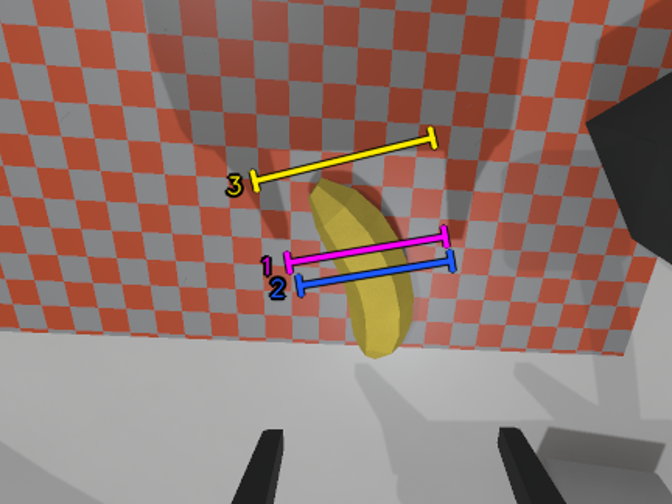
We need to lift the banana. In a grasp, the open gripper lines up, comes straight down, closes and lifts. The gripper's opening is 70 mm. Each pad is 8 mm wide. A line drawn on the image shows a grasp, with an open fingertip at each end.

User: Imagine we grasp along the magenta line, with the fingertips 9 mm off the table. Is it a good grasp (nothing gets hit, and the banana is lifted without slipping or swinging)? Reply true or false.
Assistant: true
